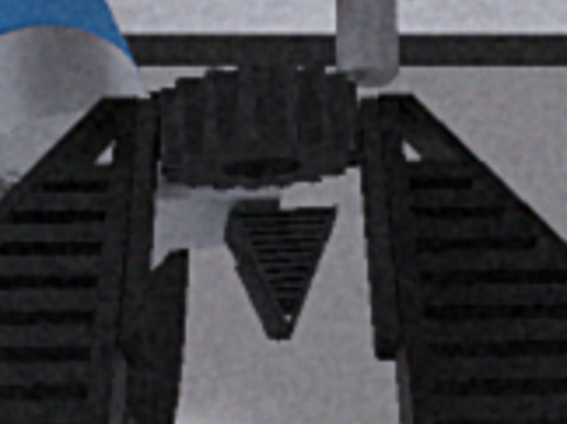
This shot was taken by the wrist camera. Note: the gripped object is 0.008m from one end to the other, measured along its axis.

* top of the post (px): [368, 84]
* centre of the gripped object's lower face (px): [256, 94]
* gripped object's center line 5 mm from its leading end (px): [259, 138]
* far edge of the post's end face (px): [367, 88]
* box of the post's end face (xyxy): [348, 80, 388, 88]
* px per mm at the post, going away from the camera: 1.6
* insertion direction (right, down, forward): [-0.01, -0.99, 0.16]
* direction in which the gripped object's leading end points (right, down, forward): [-0.07, -0.95, 0.29]
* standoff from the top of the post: 2.8 mm
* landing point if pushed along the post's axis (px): [256, 69]
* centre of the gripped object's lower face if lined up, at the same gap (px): [368, 107]
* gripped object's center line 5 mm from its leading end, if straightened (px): [256, 139]
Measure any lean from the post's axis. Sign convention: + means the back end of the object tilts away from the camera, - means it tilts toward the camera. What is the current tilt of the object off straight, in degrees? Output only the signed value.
-7
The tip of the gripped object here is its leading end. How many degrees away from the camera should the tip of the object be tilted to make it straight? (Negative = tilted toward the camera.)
-7°
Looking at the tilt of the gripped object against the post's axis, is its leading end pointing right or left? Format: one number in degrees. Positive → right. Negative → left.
-4
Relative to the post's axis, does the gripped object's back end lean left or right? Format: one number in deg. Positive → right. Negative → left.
+4
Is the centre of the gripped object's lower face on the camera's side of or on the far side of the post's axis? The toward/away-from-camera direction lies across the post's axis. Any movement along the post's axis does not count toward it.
camera's side
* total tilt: 8°
